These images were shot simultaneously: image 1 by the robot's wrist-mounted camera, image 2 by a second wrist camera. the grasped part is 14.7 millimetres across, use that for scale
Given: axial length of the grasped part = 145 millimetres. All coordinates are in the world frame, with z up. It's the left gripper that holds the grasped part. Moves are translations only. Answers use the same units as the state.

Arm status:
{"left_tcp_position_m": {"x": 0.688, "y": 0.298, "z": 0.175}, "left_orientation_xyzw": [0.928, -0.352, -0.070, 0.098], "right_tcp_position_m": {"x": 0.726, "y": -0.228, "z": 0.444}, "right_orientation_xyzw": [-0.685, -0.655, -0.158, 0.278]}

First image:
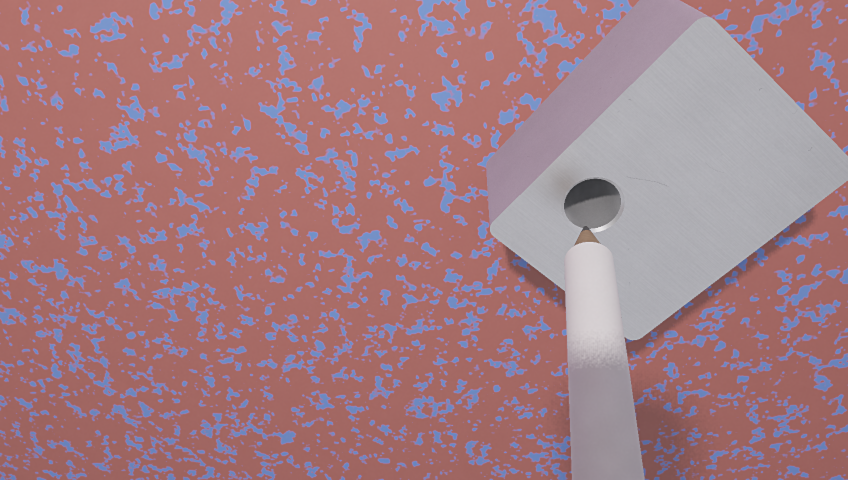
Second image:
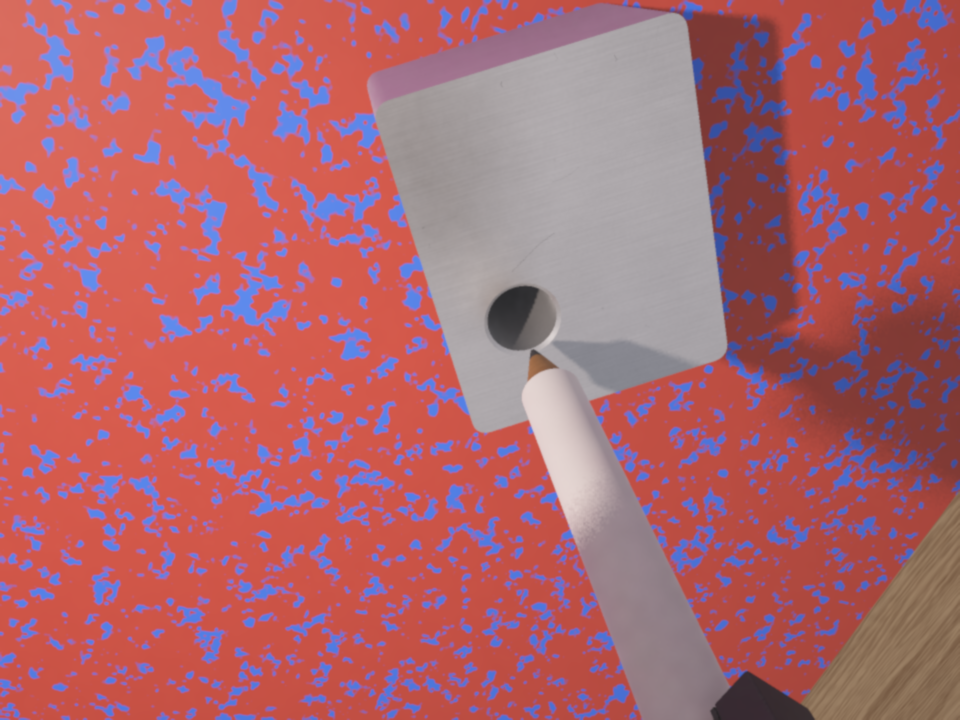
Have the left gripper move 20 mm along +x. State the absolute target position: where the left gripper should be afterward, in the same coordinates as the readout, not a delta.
{"x": 0.708, "y": 0.298, "z": 0.175}

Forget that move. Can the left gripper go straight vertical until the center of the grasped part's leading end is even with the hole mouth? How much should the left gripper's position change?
{"x": 0.000, "y": 0.000, "z": -0.009}

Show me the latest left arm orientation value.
[0.928, -0.352, -0.070, 0.098]
